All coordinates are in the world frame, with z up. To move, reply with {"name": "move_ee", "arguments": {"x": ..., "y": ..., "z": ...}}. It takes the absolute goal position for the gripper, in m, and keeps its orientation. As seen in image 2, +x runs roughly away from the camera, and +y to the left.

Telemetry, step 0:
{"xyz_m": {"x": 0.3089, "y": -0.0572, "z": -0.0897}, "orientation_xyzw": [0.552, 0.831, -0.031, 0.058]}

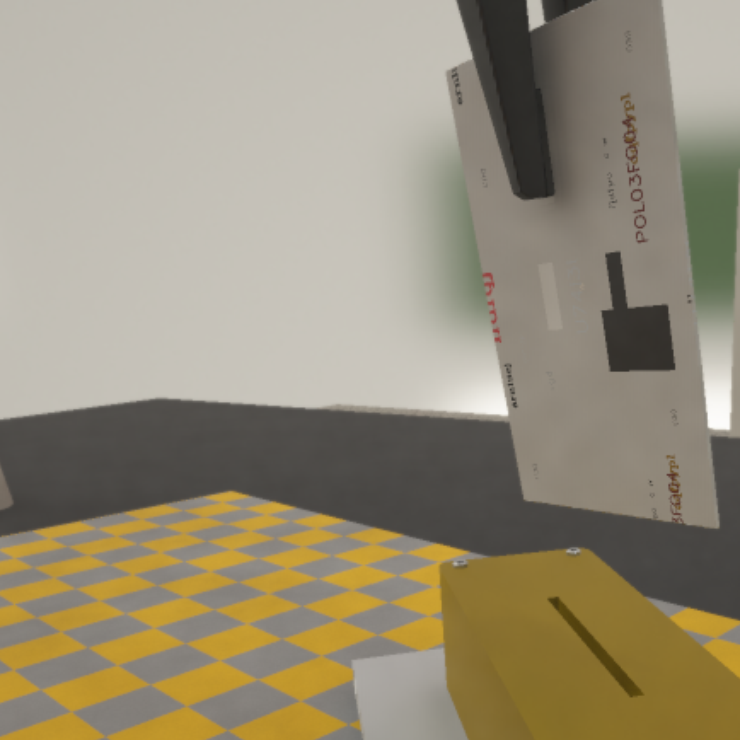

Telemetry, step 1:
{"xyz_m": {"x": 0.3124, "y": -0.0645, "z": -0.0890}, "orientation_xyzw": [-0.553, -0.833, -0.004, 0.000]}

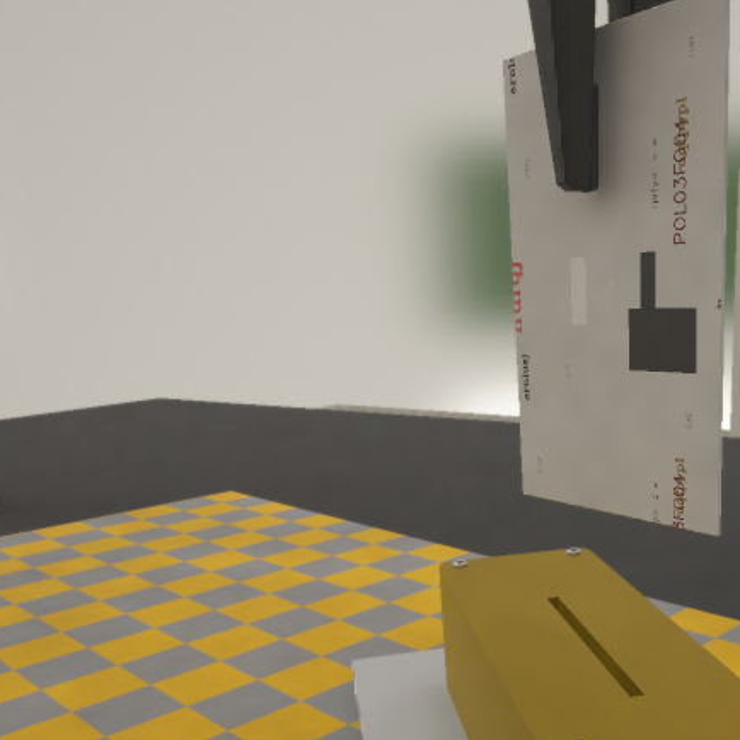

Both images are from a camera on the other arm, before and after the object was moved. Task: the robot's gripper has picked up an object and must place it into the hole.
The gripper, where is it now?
{"x": 0.3124, "y": -0.0645, "z": -0.0890}
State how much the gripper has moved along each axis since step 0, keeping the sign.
{"x": 0.0035, "y": -0.0073, "z": 0.0007}
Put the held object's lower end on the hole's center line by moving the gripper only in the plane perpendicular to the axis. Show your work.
Now at {"x": 0.3124, "y": -0.0645, "z": -0.0890}
Move by {"x": 0.0014, "y": 0.0048, "z": 0.0000}
x: 0.3124 + 0.0014 = 0.3138
y: -0.0645 + 0.0048 = -0.0597
z: -0.0890 + 0.0000 = -0.0890
So: {"name": "move_ee", "arguments": {"x": 0.3138, "y": -0.0597, "z": -0.0890}}
